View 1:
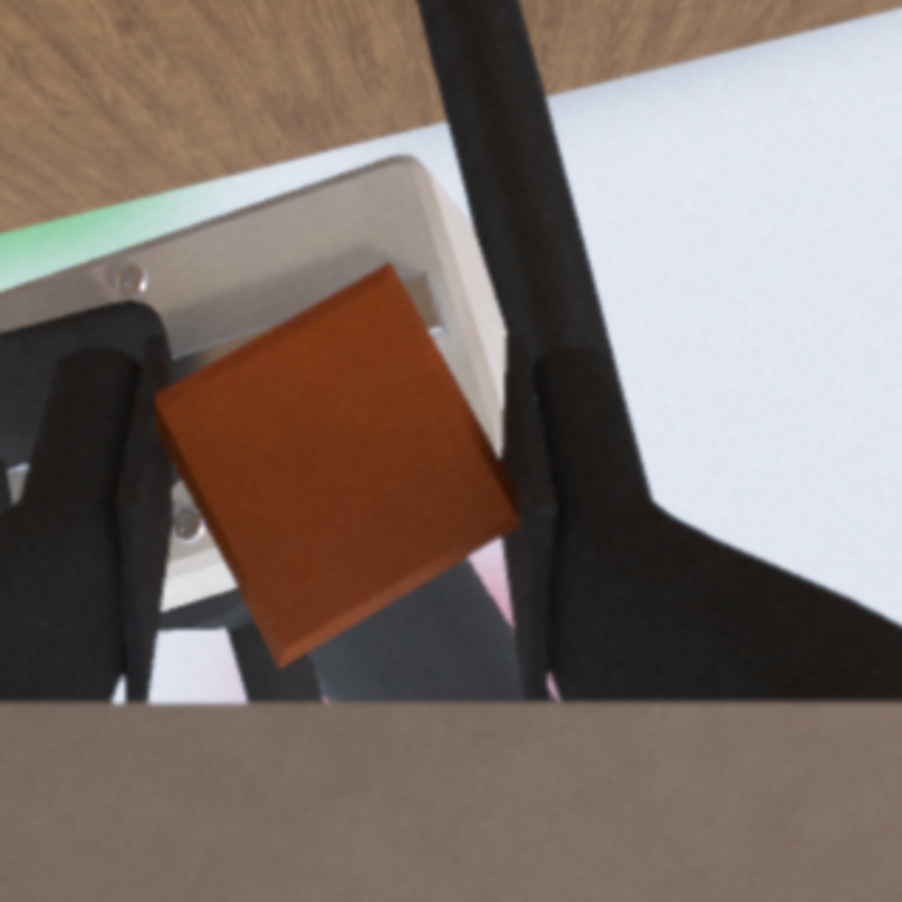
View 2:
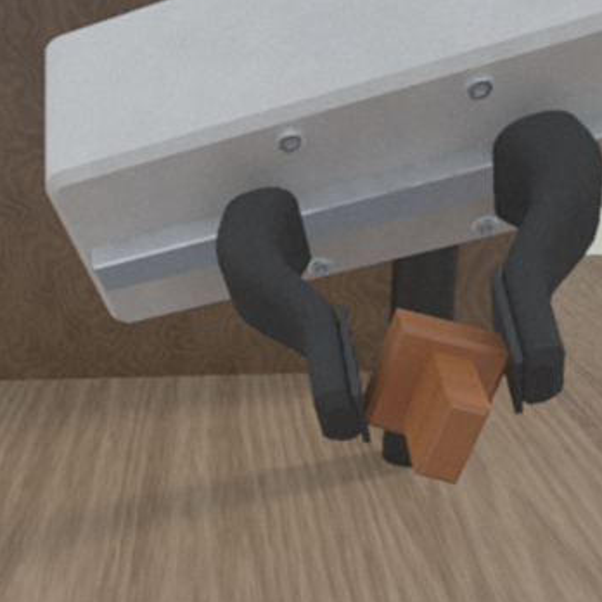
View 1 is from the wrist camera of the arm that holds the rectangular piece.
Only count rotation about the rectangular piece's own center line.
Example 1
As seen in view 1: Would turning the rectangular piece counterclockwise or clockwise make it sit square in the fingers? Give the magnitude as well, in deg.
Clockwise, 29°
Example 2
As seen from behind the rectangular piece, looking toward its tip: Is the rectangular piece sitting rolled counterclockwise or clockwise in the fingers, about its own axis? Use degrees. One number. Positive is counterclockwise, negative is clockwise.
+29
